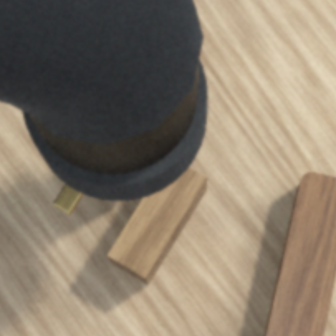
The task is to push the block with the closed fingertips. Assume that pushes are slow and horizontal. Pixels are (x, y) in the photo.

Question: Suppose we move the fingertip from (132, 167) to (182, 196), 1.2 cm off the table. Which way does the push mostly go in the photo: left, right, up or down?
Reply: right

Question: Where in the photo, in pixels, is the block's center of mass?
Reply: (158, 222)

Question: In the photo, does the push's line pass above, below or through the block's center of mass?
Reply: Above it

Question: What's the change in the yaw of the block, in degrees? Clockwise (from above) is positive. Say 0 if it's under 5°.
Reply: 30
